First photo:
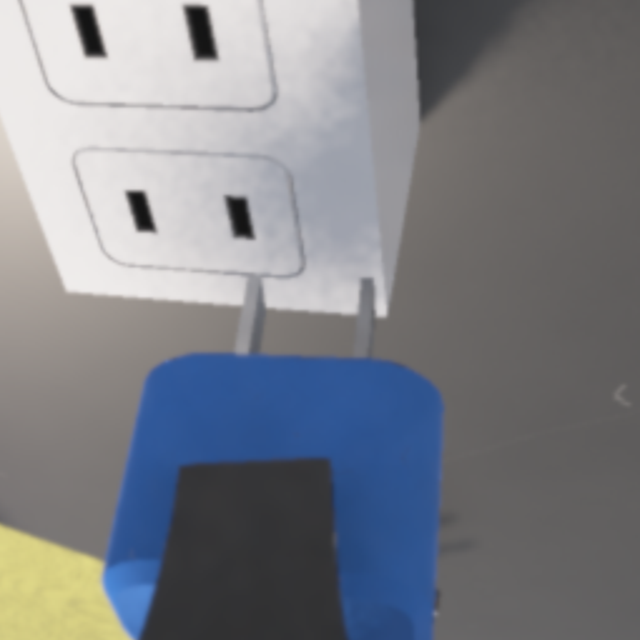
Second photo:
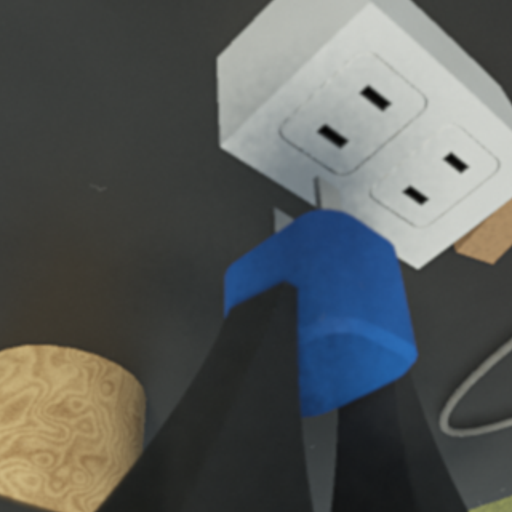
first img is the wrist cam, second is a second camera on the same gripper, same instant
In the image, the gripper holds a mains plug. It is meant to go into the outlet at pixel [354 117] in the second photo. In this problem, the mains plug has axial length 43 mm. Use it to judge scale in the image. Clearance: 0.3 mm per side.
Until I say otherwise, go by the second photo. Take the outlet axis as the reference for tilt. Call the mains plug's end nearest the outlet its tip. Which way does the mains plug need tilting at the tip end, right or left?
Left
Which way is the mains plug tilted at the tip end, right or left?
Right
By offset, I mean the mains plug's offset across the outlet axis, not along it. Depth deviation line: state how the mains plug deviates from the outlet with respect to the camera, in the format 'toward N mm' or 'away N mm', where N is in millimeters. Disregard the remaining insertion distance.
away 9.7 mm
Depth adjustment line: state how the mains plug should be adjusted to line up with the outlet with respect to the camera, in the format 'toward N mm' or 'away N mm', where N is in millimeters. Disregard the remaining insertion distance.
toward 9.7 mm
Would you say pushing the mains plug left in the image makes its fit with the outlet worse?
Yes
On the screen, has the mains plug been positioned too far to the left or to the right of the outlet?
It has been positioned too far to the left.
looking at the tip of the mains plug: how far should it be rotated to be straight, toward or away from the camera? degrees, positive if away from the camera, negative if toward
+3°
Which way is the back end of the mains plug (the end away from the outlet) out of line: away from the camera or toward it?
Away from the camera
